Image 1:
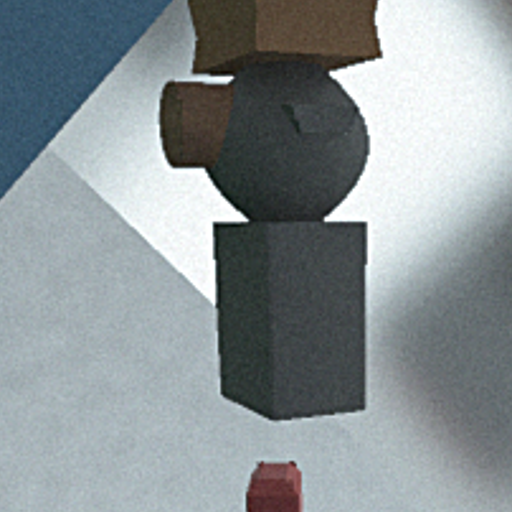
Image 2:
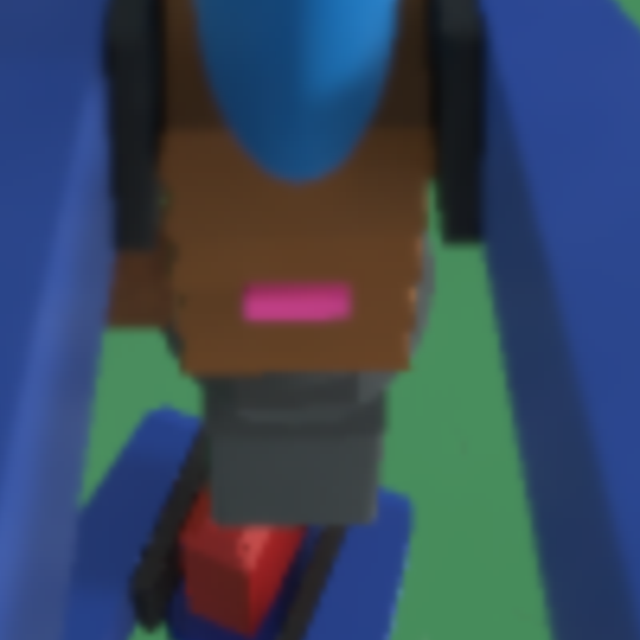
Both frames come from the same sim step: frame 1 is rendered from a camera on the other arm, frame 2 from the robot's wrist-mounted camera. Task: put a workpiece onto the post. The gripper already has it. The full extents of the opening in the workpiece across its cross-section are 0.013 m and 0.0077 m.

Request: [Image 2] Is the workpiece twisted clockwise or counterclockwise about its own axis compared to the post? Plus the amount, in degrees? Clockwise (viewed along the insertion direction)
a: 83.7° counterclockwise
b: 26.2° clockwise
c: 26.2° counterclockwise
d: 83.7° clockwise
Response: c
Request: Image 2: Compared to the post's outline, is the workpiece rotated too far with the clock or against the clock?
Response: against
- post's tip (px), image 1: [274, 470]
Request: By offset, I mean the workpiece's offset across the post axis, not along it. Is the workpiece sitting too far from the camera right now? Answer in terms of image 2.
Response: Yes
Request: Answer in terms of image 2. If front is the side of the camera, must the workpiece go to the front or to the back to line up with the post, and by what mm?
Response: To the front, 3 mm.
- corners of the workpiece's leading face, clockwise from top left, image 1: [218, 396], [306, 387], [368, 411], [272, 422]
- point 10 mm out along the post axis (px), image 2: [242, 447]
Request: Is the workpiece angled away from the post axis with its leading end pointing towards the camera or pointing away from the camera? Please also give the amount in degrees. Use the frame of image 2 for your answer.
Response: away, 1.1°
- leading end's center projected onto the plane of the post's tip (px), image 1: [292, 460]
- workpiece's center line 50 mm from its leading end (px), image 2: [294, 153]
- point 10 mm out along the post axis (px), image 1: [271, 391]
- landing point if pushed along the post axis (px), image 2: [292, 449]
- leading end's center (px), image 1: [290, 403]
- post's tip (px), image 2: [244, 488]
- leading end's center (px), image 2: [292, 417]
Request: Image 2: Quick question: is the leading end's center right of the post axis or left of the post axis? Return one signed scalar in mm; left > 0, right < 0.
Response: -4
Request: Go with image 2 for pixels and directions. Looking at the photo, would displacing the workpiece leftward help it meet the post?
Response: Yes
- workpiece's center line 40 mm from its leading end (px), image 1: [282, 51]
